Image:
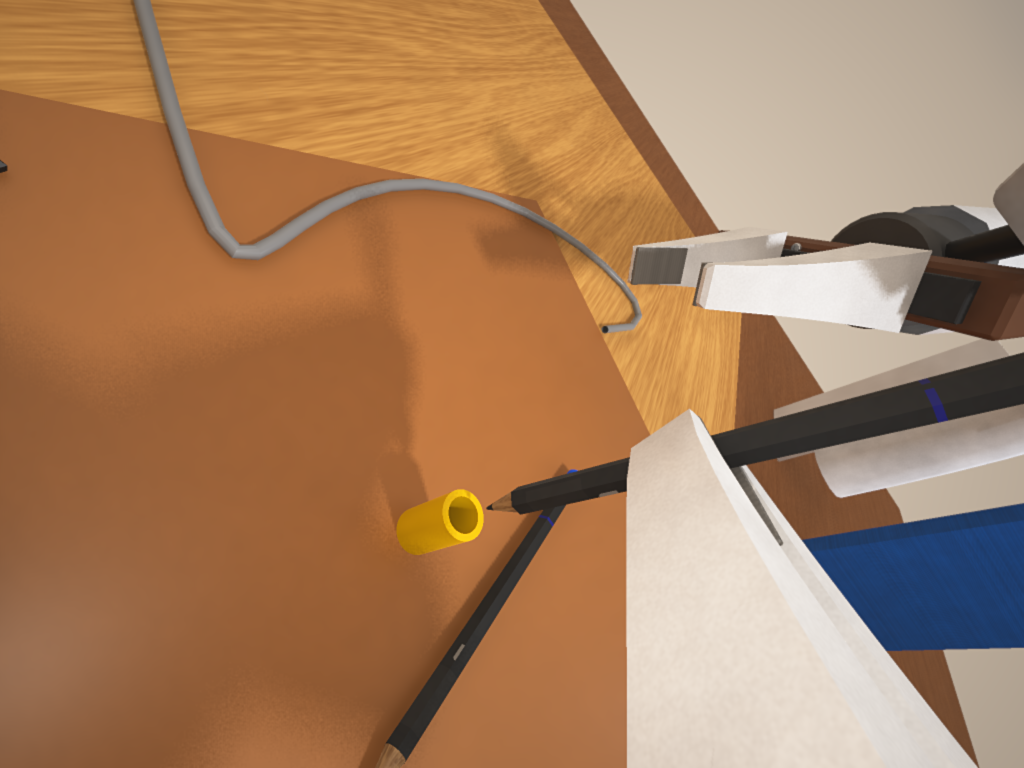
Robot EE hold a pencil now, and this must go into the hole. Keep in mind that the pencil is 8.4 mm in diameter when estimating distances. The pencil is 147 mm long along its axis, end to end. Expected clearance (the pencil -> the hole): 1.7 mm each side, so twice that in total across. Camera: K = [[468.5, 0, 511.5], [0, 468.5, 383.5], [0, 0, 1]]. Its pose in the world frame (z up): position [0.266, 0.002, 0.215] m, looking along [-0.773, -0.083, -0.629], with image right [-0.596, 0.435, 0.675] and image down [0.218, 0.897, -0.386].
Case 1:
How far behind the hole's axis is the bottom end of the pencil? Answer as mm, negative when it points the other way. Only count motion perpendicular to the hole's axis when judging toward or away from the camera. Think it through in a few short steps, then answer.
Leading end at (487, 508), hole at (463, 514)
Gap along the axis ≈ 6.6 mm
Pushed straight in, it lands at (473, 512)
Its miss has a component of 10.4 px away from the viewer
Scale that way ≈ 2.43 px/mm
Offset = 10.4 / 2.43 = 4.3 mm
Final answer: 4.3
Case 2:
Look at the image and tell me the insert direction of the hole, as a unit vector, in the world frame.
[0.00, 0.00, -1.00]
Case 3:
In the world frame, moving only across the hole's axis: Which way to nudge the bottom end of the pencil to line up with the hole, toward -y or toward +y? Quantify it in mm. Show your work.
Move toward the bottom of the picture ≈ -0.5 mm, along [0.19, 0.98, 0.00]
Move away from the viewer ≈ -4.3 mm, along [-0.98, 0.19, 0.00]
y: -0.5 × 0.98 + -4.3 × 0.19 = -1.3 mm
Final answer: -y, 1.3 mm
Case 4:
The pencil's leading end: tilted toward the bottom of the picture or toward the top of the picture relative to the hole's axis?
Up
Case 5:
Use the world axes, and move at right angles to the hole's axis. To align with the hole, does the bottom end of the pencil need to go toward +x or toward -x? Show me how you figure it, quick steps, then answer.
Move toward the bottom of the picture ≈ -0.5 mm, along [0.19, 0.98, 0.00]
Move away from the viewer ≈ -4.3 mm, along [-0.98, 0.19, 0.00]
x: -0.5 × 0.19 + -4.3 × -0.98 = 4.1 mm
Final answer: +x
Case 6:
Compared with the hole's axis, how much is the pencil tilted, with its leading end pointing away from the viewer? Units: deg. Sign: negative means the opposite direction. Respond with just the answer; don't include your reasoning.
-5
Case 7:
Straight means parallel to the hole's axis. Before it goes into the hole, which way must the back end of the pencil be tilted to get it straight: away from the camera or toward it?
The back end must be tilted 5° toward the camera.
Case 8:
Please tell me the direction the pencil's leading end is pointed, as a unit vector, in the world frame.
[0.08, -0.08, -0.99]
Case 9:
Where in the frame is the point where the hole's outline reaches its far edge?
(477, 510)
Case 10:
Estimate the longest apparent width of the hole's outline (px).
38 px
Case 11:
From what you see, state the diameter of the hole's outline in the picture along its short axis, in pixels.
29 px
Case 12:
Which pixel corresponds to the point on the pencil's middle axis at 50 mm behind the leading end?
(629, 473)
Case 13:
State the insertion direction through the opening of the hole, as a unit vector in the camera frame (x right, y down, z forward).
[-0.67, 0.39, 0.63]
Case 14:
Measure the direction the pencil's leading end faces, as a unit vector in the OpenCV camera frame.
[-0.75, 0.33, 0.57]
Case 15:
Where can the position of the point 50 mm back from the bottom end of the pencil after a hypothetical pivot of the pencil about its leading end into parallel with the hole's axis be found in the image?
(616, 464)
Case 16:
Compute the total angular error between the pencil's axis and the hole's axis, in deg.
6°
